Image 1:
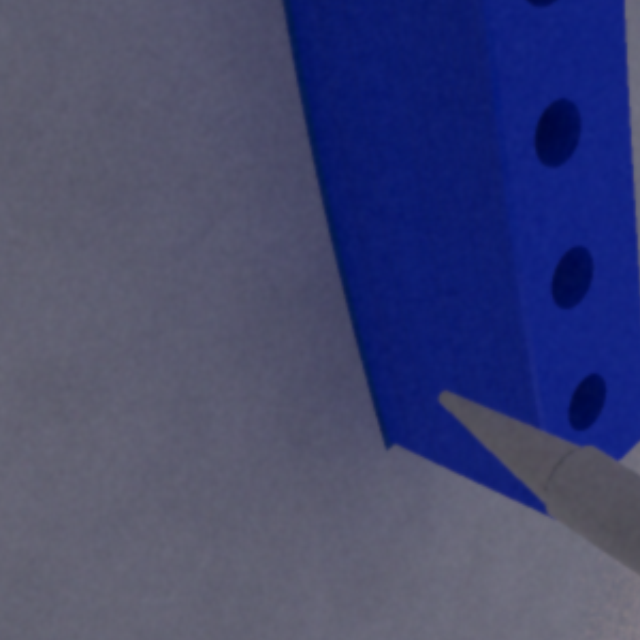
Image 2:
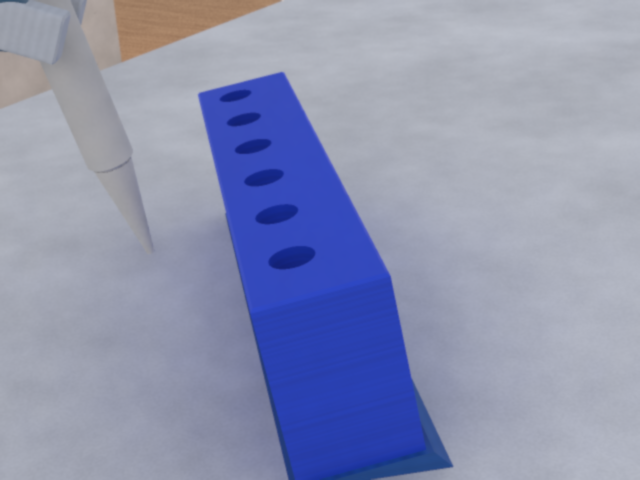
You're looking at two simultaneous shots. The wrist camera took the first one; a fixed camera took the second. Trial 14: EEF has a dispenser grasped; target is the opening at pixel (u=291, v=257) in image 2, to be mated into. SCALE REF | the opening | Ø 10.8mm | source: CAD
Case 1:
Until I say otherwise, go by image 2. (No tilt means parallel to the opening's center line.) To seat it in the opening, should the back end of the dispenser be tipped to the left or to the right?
right
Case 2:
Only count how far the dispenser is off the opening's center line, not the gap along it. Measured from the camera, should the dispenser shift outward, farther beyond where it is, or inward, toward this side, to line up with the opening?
Inward
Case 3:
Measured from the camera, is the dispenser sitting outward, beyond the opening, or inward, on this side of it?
Outward
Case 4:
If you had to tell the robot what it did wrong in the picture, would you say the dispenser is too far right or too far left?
I'd say it's too far left.
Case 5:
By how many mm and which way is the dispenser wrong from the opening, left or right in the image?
31 mm left
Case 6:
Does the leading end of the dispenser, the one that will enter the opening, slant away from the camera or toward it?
away
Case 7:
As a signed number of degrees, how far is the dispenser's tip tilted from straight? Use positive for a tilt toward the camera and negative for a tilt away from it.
-7°
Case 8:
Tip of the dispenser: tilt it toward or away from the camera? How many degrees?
Toward, 7°
